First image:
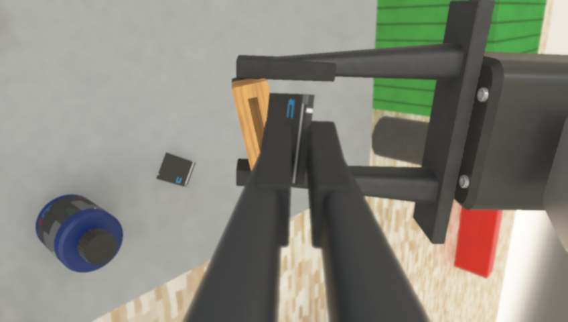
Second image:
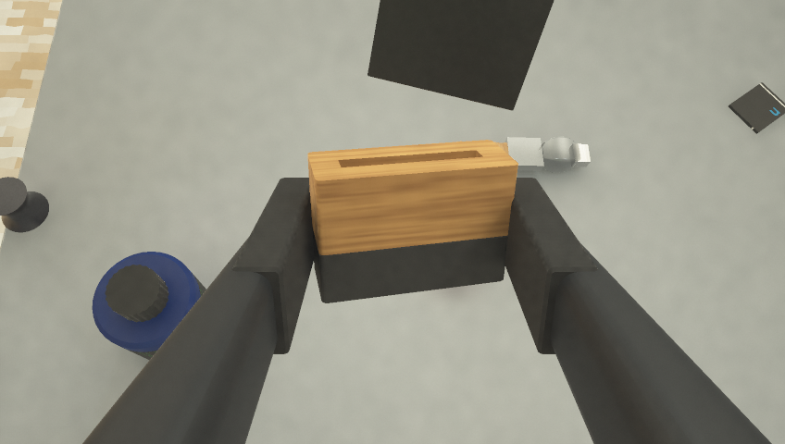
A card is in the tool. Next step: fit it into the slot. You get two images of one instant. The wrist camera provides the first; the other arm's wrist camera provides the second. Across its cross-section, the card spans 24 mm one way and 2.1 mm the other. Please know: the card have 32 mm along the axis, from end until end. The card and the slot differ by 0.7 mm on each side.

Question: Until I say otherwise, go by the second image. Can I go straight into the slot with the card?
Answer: Not yet. Tilt the card's back end 11° left and 12° to the far side, pivoting on its leading end. Twist it 20° counterclockwise, as seen from its back end. Shift the card 4.4 mm left and 1.6 mm to the far side. Then slide it straight in.
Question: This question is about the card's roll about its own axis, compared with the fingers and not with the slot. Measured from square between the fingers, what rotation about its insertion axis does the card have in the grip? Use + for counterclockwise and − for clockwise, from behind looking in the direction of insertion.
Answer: -5°
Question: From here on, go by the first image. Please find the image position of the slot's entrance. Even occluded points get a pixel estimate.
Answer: (259, 131)
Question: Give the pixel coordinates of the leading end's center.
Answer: (268, 129)
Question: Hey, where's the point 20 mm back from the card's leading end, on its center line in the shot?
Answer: (289, 135)
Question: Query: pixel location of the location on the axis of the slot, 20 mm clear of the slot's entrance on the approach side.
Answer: (264, 148)
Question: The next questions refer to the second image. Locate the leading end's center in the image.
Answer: (440, 91)
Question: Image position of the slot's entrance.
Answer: (411, 158)
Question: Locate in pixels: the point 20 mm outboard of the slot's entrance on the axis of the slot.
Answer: (415, 39)
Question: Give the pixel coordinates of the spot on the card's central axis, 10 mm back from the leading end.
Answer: (456, 31)
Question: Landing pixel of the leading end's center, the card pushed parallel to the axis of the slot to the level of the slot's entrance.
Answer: (436, 162)
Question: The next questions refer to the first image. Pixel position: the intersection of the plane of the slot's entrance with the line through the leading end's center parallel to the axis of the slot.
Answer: (265, 120)
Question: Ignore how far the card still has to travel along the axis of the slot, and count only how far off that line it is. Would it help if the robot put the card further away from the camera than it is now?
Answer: Yes
